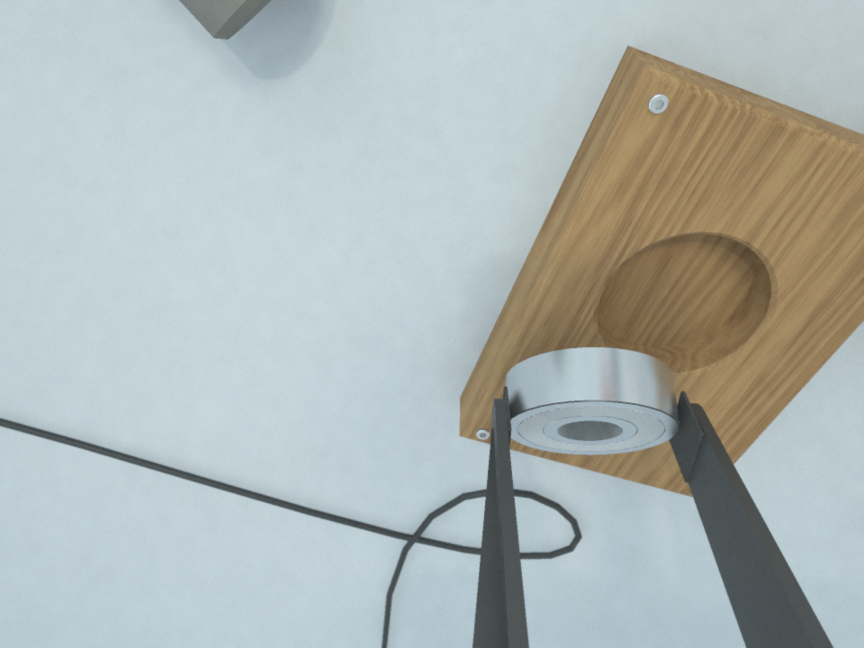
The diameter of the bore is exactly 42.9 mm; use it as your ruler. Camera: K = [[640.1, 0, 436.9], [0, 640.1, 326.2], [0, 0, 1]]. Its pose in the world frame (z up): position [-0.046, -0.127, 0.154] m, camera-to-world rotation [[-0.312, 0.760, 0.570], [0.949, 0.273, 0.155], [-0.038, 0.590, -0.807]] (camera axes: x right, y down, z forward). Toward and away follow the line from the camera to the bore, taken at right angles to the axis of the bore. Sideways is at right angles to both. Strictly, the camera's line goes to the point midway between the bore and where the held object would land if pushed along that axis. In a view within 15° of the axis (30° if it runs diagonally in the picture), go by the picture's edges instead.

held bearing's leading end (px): (587, 382)
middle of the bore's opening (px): (683, 311)
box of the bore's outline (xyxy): [598, 236, 773, 375]
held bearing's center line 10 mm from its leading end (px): (588, 419)
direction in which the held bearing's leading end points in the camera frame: [0.06, -0.89, 0.45]
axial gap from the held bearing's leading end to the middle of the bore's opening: 0.010 m
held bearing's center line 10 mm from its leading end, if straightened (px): (593, 409)
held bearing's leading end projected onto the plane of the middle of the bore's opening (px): (581, 358)

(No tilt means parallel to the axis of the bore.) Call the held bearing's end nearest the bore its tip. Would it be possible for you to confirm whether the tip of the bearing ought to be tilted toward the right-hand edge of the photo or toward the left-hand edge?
It ought to be tilted toward the left-hand edge.

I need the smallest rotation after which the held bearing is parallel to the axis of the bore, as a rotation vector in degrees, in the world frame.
[7, -26, 0]

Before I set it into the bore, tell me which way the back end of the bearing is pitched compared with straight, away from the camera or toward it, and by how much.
Away from the camera by 24°

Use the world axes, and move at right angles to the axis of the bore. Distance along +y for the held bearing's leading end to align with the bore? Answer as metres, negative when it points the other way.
0.017

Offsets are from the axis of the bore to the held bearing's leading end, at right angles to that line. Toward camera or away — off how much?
5 mm away from the camera.

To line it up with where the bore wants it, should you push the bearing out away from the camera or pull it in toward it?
Pull in

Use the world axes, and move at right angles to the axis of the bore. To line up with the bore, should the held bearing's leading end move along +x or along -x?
-x
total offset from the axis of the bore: 0.029 m
